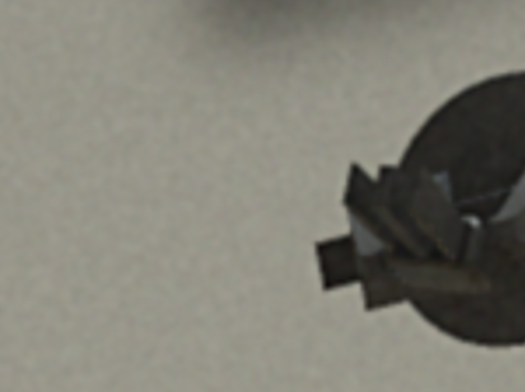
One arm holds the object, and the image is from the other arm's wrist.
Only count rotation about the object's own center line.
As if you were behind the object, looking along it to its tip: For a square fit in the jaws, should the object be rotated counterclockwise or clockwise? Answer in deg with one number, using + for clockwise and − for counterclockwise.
18
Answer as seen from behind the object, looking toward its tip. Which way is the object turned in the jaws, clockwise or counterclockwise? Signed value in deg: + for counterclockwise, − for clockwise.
18
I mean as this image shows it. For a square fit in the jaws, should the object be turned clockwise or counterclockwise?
Counterclockwise
